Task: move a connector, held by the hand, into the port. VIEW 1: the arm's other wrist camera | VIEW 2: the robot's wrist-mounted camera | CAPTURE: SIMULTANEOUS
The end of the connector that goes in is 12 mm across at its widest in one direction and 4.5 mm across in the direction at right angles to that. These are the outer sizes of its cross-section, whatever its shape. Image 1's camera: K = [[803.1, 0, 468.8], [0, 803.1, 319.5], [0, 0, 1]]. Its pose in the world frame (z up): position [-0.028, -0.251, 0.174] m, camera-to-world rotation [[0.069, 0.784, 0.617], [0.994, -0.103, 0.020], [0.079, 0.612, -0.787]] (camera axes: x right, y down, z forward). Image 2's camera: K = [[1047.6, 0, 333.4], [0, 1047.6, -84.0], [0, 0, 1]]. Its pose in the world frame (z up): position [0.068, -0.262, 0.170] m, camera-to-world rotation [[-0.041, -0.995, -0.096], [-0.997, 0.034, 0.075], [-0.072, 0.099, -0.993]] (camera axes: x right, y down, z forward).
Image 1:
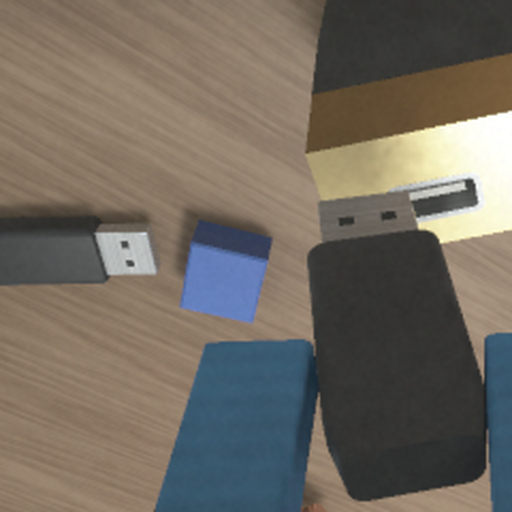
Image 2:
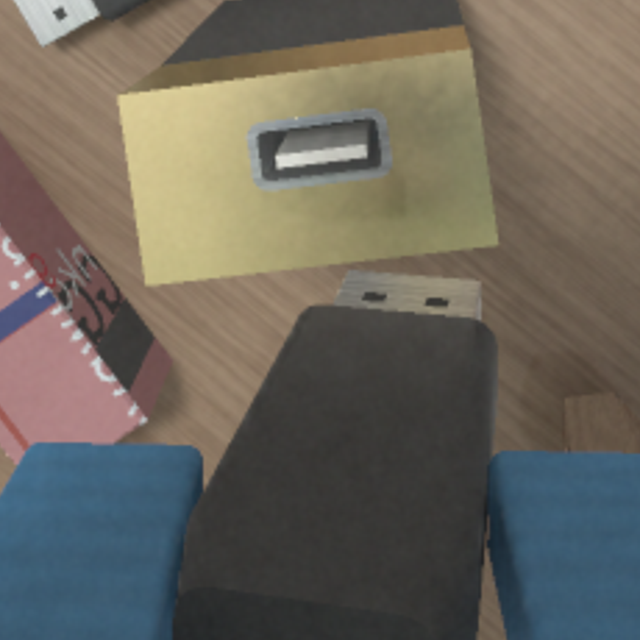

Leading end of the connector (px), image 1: (364, 209)
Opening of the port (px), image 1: (436, 199)
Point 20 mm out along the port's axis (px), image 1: (445, 281)
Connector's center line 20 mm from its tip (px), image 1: (383, 303)
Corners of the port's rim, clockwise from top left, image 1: (392, 193), (473, 177), (479, 205), (399, 221)
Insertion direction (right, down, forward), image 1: [-0.09, -0.67, 0.74]
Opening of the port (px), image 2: (319, 149)
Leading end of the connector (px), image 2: (413, 298)
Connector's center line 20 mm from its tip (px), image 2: (379, 412)
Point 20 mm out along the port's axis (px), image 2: (296, 207)
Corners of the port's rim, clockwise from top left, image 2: (255, 132), (376, 117), (383, 167), (263, 181)
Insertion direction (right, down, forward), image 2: [0.08, -0.03, 1.00]
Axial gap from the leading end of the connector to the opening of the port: 15.2 mm
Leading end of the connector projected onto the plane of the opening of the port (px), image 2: (414, 241)
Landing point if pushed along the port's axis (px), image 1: (365, 150)

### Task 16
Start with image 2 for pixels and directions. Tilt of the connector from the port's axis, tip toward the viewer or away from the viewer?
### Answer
Toward

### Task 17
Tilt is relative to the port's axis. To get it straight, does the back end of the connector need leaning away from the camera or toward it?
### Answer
Toward the camera

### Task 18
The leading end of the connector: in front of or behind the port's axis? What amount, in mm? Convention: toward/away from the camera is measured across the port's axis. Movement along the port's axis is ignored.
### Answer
7.6 mm behind

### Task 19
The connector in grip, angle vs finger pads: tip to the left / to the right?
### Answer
Right

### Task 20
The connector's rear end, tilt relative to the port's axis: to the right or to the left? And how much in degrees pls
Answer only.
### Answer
6° left

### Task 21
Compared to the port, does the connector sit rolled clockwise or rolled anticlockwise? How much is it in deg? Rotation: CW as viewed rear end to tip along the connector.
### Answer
9° clockwise

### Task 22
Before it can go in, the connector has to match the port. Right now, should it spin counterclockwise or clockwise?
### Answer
counterclockwise
